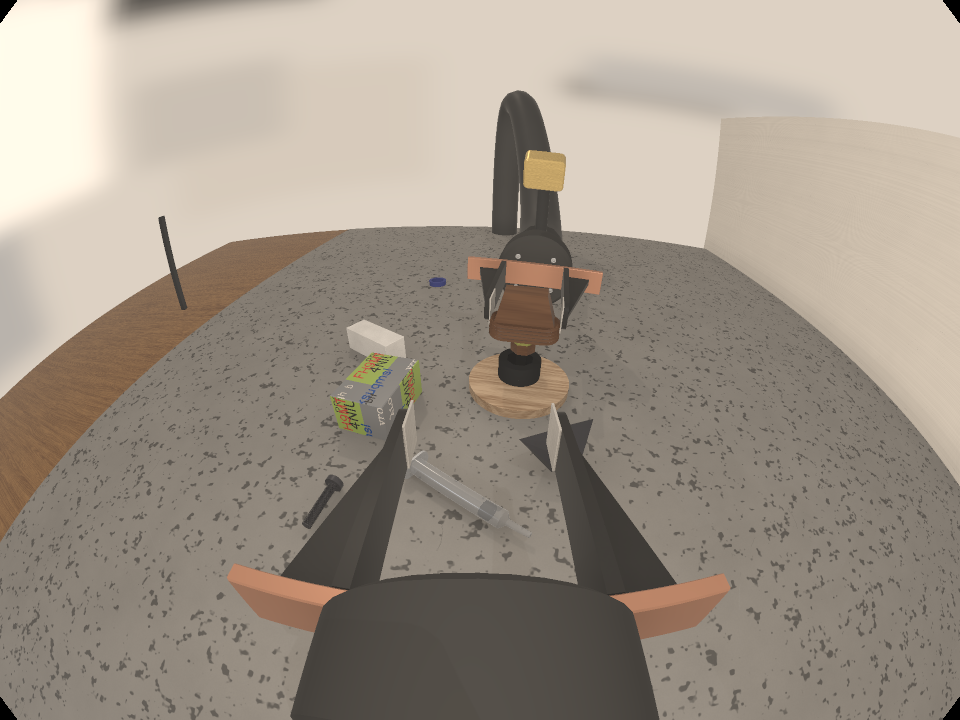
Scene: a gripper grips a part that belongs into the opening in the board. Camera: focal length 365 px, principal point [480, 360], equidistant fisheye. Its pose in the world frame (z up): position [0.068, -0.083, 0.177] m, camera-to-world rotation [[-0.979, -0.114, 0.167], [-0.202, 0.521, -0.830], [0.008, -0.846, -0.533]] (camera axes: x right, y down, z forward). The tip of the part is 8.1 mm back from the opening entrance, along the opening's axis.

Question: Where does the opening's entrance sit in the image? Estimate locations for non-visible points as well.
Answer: [520, 358]
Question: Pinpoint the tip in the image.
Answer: [523, 348]
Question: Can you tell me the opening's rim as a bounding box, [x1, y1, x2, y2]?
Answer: [507, 351, 533, 365]
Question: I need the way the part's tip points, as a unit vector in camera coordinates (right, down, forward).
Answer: [0.01, 0.78, 0.62]
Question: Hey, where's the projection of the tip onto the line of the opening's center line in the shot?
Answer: [520, 349]
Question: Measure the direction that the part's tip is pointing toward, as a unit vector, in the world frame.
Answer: [0.00, -0.11, -0.99]
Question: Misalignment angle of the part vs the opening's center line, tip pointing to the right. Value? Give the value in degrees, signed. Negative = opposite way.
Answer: 0
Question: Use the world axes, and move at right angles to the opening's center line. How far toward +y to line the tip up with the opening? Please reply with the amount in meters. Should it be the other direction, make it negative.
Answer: 0.0024
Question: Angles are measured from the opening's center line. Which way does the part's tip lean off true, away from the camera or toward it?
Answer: Away
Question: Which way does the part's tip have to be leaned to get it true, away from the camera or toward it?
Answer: Toward
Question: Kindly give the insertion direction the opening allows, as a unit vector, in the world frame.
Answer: [0.00, 0.00, -1.00]
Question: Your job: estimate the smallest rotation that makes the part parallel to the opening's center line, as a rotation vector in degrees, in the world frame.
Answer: [6, 0, 0]
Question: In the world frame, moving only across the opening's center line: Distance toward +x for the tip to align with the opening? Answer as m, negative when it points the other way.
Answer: 0.0015
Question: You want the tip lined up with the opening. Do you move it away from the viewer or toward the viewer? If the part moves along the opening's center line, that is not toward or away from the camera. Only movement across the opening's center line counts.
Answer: toward
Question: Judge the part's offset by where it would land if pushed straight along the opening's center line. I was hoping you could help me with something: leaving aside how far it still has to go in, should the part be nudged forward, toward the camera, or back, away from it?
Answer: forward
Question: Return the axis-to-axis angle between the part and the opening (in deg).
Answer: 6°
